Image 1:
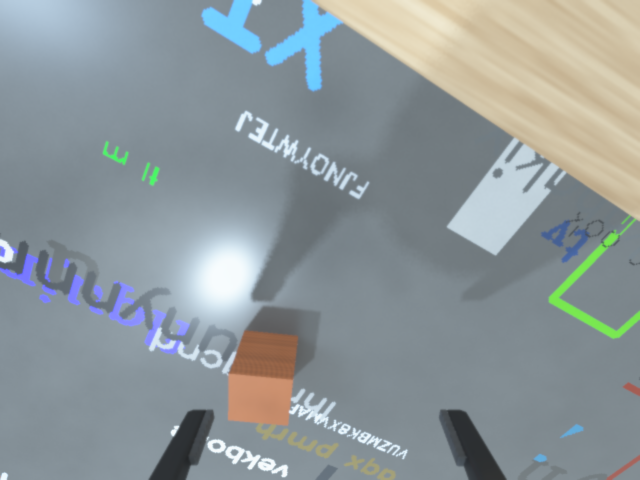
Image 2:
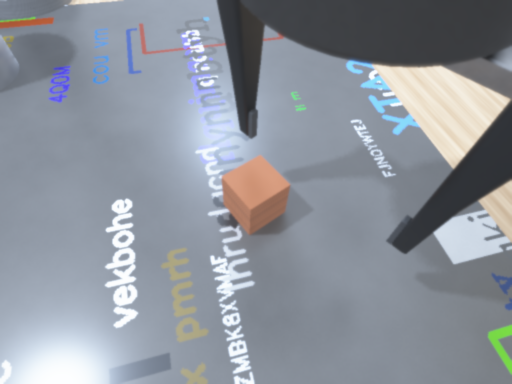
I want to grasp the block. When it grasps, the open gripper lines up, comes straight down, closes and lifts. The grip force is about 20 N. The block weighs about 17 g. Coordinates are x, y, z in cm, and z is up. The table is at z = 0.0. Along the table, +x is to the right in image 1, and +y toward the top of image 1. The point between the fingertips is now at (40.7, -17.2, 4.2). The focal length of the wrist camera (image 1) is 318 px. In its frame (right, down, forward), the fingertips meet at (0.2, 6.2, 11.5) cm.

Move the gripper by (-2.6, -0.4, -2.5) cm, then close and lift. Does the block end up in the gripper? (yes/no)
yes

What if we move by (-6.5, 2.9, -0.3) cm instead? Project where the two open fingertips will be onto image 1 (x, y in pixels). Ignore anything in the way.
(14, 341) and (252, 341)

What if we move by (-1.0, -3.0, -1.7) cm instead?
(213, 427) and (394, 428)

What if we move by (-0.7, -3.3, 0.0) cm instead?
(208, 471) and (410, 472)

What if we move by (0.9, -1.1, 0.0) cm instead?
(241, 435) and (457, 435)

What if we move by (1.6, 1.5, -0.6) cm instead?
(259, 368) and (484, 368)
